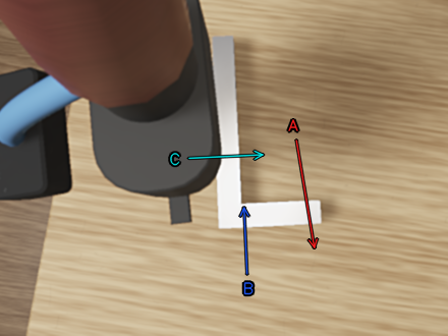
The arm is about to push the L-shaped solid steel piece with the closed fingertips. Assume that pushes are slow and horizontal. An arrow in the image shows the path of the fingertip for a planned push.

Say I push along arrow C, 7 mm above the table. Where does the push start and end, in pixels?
From (188, 158) to (262, 154)

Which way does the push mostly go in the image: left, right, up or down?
right

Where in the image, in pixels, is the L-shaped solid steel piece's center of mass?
(242, 155)

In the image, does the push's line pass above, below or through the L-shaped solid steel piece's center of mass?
Through it

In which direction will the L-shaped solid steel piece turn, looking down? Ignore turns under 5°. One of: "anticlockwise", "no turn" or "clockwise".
no turn
